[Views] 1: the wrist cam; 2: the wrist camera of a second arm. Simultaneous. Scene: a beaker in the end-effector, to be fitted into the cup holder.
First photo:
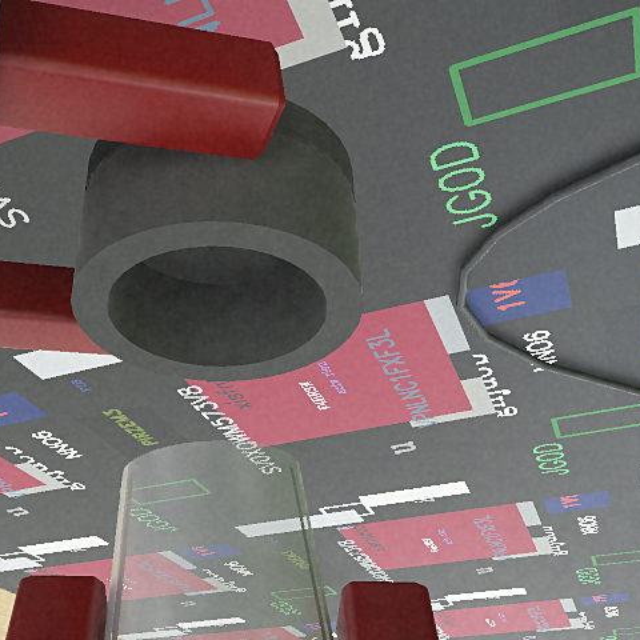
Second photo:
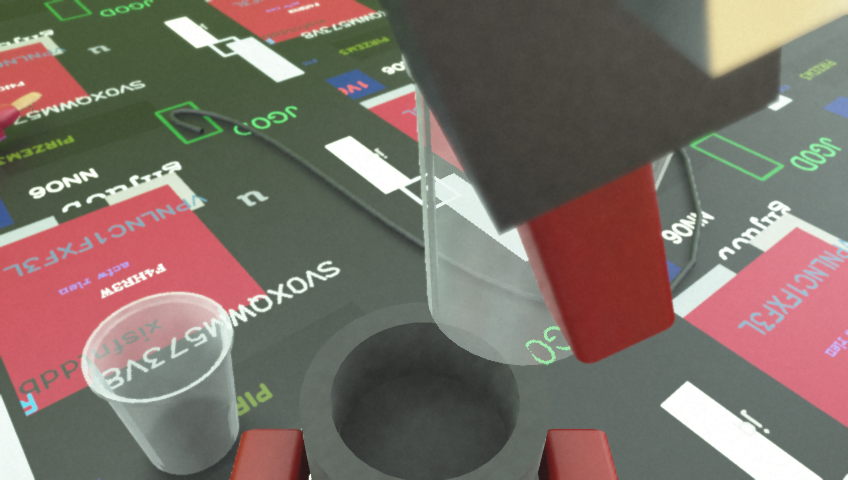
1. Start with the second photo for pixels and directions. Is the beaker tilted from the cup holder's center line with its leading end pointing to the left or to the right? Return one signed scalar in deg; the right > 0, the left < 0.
-1.5
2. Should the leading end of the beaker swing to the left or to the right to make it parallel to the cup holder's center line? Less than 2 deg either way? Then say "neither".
neither
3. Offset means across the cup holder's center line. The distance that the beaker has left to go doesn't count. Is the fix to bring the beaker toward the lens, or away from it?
Toward the lens, 5.2 mm.
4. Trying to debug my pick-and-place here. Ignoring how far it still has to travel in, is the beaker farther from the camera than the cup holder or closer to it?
Farther
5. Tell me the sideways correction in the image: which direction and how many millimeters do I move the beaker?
Left, 14.2 mm
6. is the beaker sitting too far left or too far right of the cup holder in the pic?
too far right
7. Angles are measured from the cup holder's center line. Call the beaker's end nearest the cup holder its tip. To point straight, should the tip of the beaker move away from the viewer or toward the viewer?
away
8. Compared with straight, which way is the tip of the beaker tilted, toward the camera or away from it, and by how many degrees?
Toward the camera, 4.5°
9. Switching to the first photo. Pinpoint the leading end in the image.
(211, 473)
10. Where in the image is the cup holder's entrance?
(217, 312)
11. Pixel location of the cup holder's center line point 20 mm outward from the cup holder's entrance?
(214, 423)
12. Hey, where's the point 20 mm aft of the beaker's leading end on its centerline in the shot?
(216, 598)
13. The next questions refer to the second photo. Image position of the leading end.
(512, 301)
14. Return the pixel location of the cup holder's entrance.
(425, 393)
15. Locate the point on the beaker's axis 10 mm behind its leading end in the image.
(520, 256)
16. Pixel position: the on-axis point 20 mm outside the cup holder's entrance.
(426, 323)
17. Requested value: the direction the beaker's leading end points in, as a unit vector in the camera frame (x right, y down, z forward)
[-0.05, 0.80, 0.60]
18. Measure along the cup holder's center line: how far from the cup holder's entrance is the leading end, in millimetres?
21.7 mm
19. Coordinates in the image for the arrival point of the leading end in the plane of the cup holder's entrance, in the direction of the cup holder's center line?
(500, 378)
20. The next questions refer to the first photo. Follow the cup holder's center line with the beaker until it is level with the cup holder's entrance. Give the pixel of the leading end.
(214, 358)
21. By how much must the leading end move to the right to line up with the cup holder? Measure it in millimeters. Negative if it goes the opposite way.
0.3
